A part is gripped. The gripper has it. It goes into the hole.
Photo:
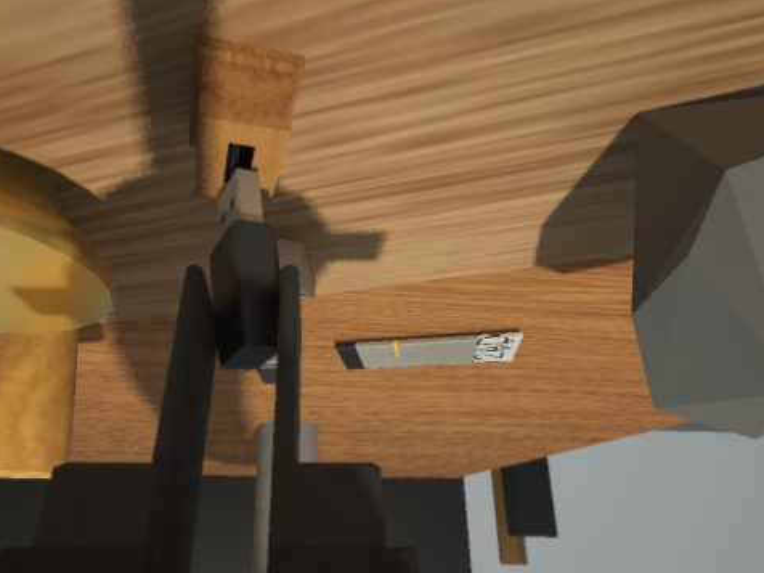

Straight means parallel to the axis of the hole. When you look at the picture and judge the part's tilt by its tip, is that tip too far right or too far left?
The tip is too far left.

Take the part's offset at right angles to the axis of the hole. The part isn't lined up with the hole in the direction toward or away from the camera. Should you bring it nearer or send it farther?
Nearer

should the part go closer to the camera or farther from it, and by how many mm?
closer to the camera, 3.4 mm

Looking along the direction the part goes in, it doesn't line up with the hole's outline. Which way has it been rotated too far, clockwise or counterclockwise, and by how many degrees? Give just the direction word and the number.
clockwise 15

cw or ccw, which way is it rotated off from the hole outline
cw

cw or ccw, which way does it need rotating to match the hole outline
ccw

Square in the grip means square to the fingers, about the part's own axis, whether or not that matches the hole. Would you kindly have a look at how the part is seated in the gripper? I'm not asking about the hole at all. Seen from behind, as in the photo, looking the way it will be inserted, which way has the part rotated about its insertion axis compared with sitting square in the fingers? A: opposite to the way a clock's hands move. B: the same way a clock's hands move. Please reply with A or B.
B

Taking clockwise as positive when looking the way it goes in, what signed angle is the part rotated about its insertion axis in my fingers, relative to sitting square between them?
28°
